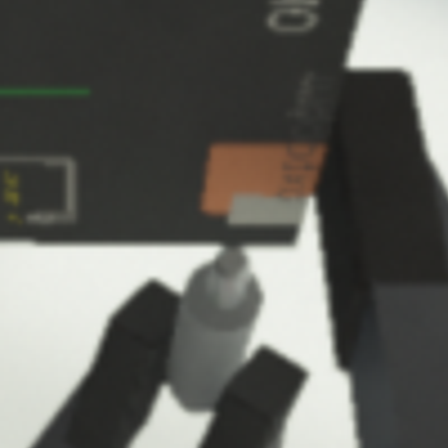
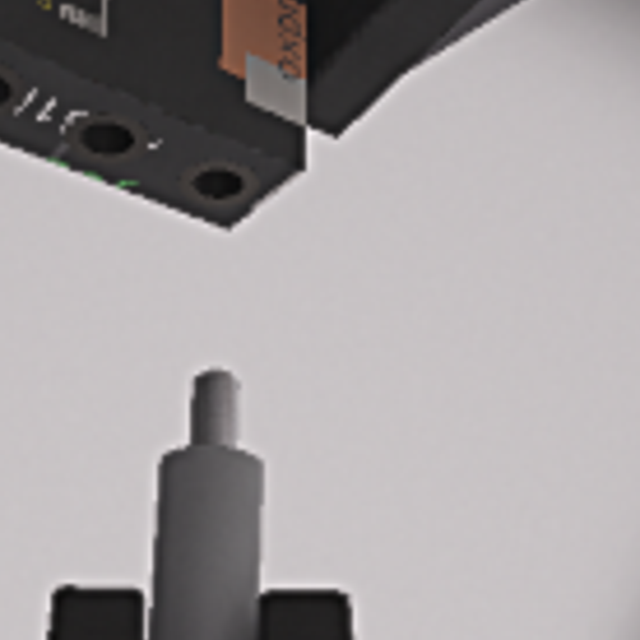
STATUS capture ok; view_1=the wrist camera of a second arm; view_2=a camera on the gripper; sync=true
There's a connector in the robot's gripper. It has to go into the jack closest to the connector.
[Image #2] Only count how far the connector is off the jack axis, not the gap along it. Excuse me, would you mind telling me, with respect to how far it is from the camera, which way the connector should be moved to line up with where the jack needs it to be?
Nearer the camera
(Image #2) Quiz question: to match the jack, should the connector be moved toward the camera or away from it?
Toward it
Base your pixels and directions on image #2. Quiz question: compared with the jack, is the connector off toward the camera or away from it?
Away from it
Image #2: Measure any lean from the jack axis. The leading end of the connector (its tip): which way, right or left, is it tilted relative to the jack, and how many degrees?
Right, 2°
